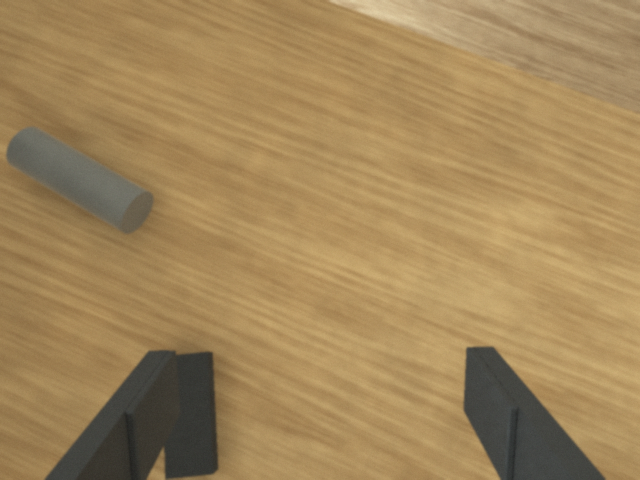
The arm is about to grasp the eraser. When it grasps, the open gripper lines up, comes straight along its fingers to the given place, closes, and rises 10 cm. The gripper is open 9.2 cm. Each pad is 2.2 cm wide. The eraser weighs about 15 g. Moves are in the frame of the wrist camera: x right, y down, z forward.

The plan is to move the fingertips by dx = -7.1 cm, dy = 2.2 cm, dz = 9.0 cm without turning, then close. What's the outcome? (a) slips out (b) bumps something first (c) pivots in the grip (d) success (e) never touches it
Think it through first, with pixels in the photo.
Open fingertips: (88, 375) and (271, 373)
Their height above the table: 2.4 cm
Way in: clear.
Between the pads: nothing. They close 0.7 cm short of it.
Answer: e

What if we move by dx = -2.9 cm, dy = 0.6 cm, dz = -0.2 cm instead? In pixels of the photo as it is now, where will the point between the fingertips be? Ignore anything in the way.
(231, 400)

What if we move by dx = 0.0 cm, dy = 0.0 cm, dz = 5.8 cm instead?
(321, 343)
